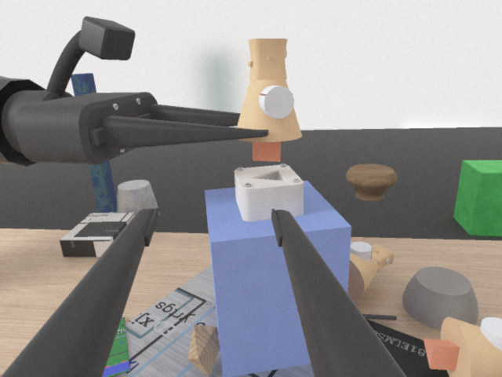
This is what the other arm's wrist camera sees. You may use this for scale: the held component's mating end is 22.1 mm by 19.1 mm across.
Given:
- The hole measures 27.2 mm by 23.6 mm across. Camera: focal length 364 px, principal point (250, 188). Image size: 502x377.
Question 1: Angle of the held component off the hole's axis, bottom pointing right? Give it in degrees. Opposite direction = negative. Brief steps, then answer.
Bottom at (268, 159)
50 mm back along its center line: (267, 93)
If it were straight, that would be at (266, 94)
The difference has a component of 1.7 px right
At about 1.34 px/mm, that's 1.7 / 1.34 = 1.3 mm
Its upper end leans asin(1.3 / 50) = 1° that way, so its bottom points left
Final answer: -1
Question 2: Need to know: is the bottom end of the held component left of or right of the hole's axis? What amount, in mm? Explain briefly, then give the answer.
Bottom at (268, 159), hole at (271, 176)
Gap along the axis ≈ 15.0 mm
Pushed straight in, it lands at (268, 177)
Its miss has a component of 3.1 px left
Scale that way ≈ 1.24 px/mm
Offset = 3.1 / 1.24 = 2.5 mm
Final answer: Left, 2.5 mm
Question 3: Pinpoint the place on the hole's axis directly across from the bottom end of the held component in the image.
(271, 158)
